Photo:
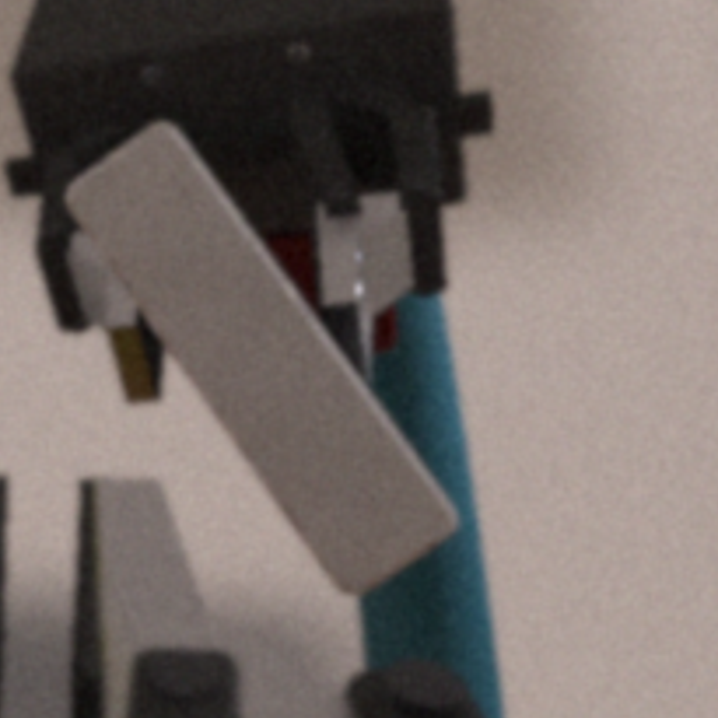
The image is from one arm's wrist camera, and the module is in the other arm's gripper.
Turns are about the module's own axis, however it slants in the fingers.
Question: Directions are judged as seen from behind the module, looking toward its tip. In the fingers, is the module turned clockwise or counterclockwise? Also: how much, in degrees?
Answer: clockwise, 29°
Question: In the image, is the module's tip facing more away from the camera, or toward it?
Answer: toward
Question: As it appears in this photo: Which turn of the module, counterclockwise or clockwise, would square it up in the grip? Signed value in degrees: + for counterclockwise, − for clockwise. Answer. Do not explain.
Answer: -29
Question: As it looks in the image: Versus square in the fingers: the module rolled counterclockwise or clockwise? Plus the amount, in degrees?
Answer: counterclockwise, 29°
